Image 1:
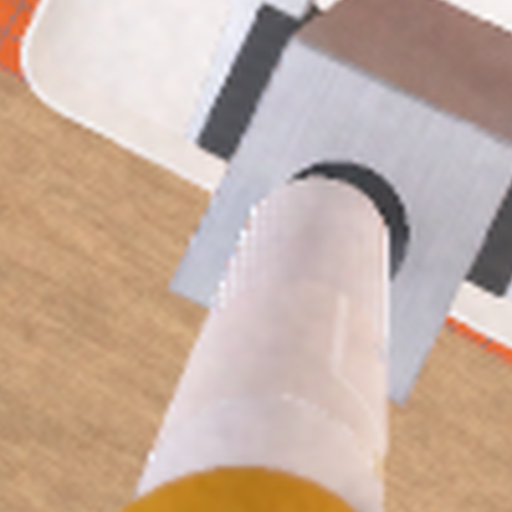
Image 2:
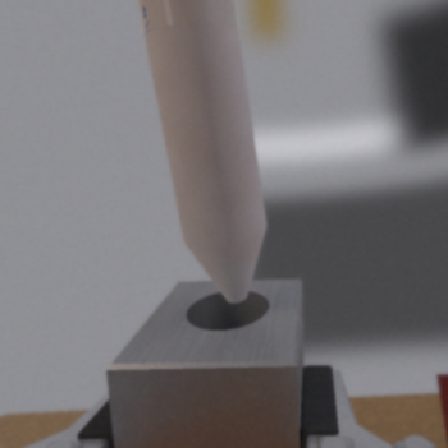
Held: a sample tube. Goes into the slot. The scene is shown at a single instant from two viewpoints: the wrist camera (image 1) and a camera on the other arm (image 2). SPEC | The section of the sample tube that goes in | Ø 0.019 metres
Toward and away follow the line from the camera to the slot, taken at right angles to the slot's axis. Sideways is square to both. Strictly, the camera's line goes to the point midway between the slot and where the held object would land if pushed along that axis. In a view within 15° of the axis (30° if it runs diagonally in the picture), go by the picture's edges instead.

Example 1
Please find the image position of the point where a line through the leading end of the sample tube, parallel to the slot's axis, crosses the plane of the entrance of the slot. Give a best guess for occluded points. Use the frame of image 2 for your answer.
(237, 311)
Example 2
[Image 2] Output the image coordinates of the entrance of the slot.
(228, 308)
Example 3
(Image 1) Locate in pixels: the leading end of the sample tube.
(321, 219)
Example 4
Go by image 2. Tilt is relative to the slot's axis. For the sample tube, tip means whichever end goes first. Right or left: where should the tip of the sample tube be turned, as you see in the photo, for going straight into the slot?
left
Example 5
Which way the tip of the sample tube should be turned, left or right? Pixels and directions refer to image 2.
It should be turned to the left.
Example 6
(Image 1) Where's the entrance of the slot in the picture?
(336, 233)
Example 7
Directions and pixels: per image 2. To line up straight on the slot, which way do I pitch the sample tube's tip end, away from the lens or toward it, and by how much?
Toward the lens, 2°
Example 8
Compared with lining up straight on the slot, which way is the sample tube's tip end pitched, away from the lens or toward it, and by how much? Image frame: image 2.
Away from the lens, 2°
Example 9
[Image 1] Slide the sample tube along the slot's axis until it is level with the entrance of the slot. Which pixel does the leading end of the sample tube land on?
(325, 212)
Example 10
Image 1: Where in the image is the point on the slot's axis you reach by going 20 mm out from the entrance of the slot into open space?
(312, 276)
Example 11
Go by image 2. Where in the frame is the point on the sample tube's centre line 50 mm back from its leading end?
(202, 88)
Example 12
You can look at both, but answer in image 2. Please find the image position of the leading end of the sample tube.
(237, 297)
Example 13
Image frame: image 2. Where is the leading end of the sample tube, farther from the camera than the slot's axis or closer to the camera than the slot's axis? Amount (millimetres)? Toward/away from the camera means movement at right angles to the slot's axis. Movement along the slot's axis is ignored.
Closer, 2.4 mm
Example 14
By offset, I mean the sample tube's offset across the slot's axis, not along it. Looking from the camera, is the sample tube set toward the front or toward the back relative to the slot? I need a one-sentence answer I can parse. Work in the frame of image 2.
It is set toward the front.
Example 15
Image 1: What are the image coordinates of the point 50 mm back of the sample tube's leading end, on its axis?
(295, 341)
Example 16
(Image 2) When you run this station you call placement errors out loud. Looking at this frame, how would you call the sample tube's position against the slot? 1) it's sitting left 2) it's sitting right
2
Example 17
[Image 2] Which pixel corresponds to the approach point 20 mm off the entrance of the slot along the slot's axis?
(224, 230)
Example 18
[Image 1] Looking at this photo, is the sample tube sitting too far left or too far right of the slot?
It's sitting too far left.
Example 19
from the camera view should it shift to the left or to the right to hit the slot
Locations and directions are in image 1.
to the right
